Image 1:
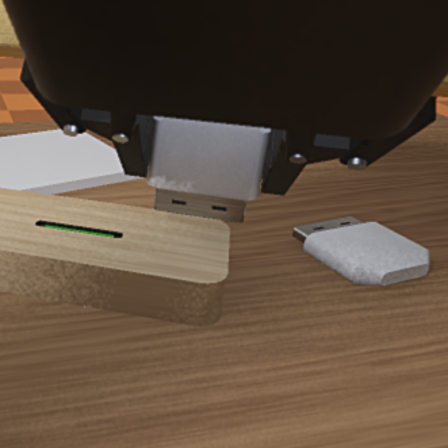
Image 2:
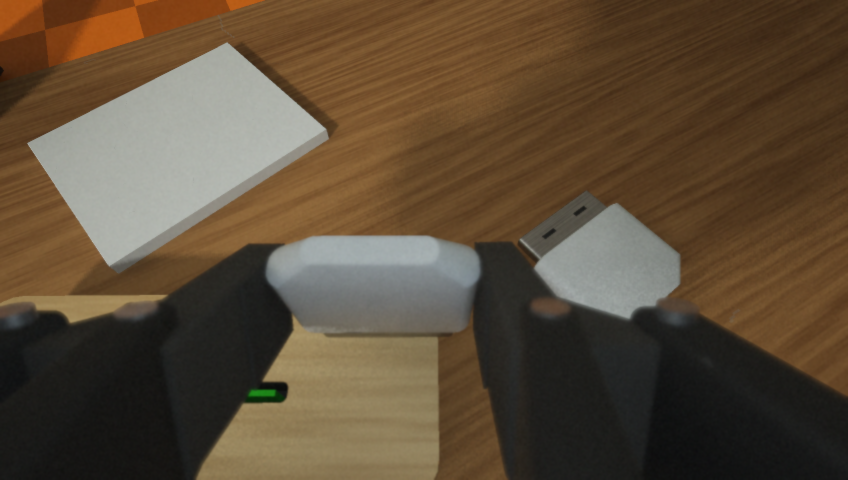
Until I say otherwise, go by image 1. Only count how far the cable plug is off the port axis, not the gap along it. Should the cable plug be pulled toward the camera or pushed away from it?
pulled
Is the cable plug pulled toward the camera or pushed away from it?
pushed
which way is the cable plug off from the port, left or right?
right
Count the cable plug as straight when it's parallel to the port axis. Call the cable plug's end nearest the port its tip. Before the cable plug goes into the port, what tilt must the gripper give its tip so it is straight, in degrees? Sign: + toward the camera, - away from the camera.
+2°
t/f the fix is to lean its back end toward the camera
false
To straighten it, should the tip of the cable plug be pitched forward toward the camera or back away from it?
The tip should be pitched forward toward the camera.
